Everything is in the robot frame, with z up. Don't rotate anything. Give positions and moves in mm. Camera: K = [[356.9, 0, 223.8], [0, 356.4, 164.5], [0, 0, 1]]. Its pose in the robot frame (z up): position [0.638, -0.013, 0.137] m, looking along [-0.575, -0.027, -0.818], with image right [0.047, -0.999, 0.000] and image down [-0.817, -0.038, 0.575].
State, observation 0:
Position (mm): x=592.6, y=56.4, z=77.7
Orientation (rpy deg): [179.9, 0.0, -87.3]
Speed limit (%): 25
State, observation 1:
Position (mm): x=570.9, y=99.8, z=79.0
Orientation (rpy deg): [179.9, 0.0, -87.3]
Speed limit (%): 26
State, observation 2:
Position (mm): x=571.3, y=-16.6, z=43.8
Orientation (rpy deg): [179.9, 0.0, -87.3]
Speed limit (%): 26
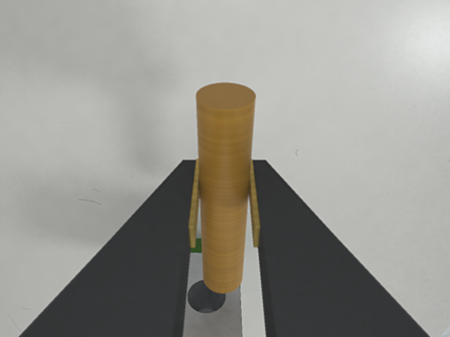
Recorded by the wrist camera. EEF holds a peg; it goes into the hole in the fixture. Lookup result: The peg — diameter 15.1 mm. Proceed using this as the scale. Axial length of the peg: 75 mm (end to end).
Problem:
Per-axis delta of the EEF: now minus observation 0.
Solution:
x=-21.3, y=-73.0, z=-33.9
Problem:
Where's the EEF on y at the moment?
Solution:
-16.6
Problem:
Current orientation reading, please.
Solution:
[179.9, 0.0, -87.3]
